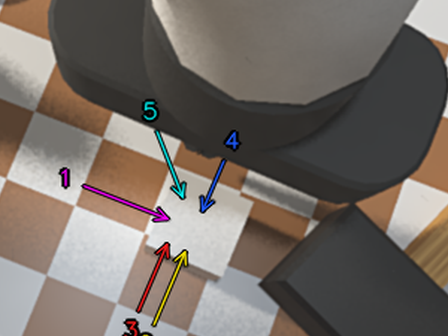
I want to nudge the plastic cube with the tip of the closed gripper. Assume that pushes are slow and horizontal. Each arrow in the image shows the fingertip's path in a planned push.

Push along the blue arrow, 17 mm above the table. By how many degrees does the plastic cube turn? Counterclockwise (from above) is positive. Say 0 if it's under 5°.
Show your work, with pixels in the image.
The push goes from (223, 160) to (202, 210).
In the image, it goes mostly down.
The center of mass is at (195, 227).
The push's line passes through the center of mass.
Pushing down, through the center of mass, slides it with almost no turn.
Answer: 0
